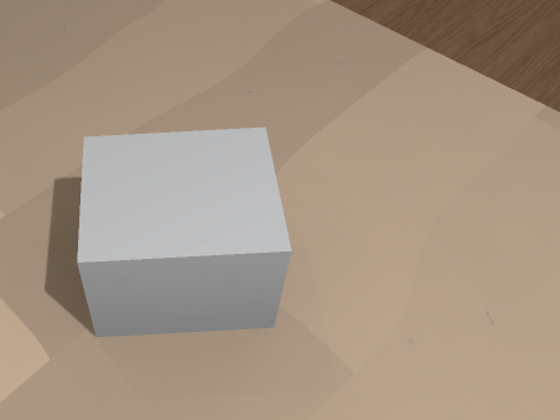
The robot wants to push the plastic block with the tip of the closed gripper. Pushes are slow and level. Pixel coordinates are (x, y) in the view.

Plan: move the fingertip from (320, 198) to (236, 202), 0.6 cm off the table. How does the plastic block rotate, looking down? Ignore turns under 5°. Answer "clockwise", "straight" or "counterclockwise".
counterclockwise
